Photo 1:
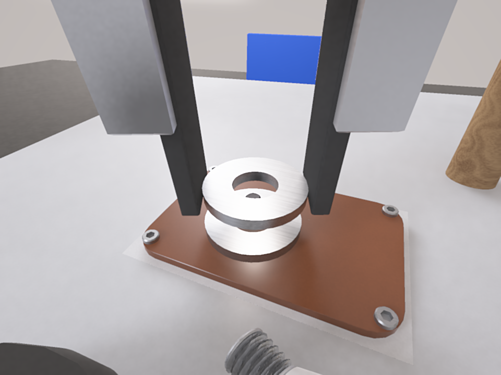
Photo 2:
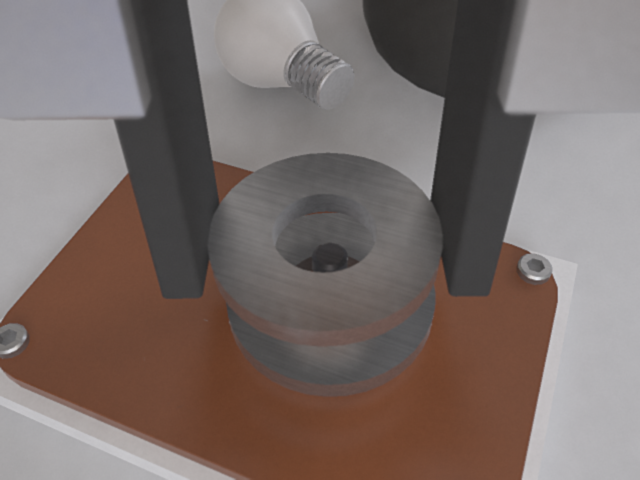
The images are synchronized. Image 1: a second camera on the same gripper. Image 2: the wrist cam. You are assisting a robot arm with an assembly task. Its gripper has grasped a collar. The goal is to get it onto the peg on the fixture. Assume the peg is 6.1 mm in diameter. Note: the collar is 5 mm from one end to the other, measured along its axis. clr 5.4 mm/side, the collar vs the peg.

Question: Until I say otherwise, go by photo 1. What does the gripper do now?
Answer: It's lined up and straight, so guide it straight on.
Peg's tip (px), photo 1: [252, 196]
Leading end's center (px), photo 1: [255, 193]
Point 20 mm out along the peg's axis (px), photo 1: [252, 149]
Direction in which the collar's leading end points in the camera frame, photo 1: [0.00, 0.80, 0.60]
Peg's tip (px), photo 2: [329, 253]
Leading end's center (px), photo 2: [325, 248]
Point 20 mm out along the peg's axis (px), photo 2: [328, 167]
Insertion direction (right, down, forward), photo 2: [0.03, 0.65, 0.76]
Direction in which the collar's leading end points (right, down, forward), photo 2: [0.04, 0.65, 0.76]
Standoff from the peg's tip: 1.3 mm
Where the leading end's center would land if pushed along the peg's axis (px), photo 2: [325, 253]
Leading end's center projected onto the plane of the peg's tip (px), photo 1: [255, 196]
